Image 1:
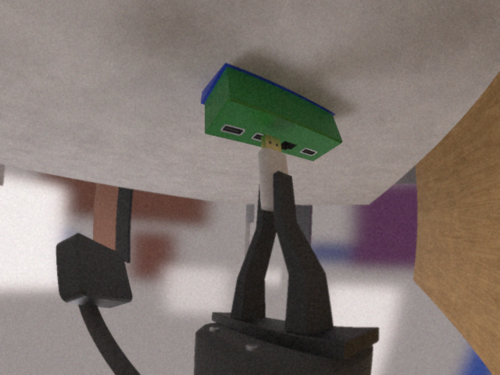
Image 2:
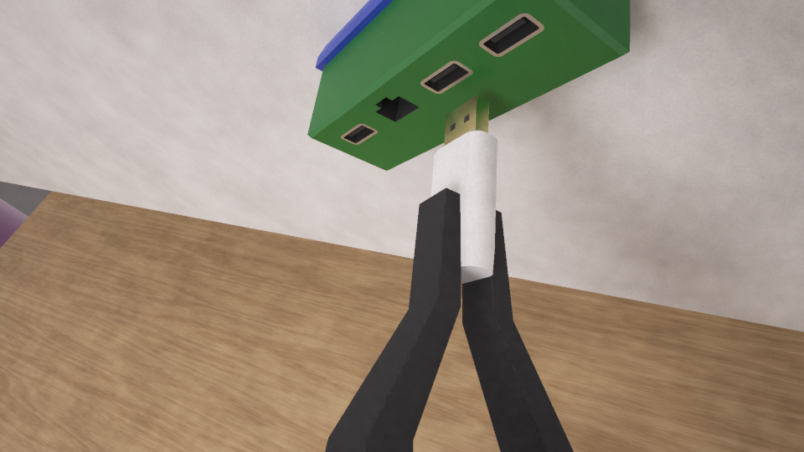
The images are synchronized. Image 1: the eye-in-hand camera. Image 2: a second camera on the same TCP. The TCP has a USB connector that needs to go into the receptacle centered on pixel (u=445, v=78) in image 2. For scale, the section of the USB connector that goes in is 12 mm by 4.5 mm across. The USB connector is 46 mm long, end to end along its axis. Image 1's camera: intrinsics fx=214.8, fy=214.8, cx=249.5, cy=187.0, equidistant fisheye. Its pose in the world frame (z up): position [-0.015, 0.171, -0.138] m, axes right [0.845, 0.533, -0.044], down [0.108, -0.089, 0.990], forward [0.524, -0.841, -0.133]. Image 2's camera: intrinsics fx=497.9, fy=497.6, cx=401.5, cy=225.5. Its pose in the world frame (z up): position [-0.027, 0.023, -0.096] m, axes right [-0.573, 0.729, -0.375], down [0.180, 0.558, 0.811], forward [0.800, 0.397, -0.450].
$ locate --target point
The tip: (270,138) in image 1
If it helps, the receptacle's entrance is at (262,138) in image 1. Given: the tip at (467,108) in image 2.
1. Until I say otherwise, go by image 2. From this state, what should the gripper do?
Swing the USB connector's tail end 3.1° left and 4.4° away from the camera, pivoting on its tip. Move the USB connector 7 mm left and 4 mm toward the camera. Then guide it straight in.

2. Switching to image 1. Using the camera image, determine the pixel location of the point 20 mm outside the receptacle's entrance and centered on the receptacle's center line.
(267,164)

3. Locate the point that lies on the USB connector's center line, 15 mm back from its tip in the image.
(272,158)

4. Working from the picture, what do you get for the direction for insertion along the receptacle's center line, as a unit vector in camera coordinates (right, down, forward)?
[-0.11, -0.92, 0.37]

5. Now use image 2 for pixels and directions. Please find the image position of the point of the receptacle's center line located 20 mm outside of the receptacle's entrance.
(435,146)

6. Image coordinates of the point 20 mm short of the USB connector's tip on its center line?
(463,174)

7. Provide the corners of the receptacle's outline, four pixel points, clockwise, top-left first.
(423,83), (454,62), (469,72), (438,91)

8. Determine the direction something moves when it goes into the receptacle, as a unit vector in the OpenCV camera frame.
[0.15, -0.94, 0.32]

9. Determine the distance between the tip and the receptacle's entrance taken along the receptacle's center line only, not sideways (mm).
5

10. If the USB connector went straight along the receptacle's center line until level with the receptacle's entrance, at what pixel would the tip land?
(469,90)

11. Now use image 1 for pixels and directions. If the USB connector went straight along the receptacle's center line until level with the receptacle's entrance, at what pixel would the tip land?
(269,131)

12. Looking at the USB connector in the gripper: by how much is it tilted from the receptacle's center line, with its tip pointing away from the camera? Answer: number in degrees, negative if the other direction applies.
+3.5

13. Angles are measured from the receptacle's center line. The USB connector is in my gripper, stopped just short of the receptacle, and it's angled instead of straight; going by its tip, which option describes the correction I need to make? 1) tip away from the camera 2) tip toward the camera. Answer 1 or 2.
2
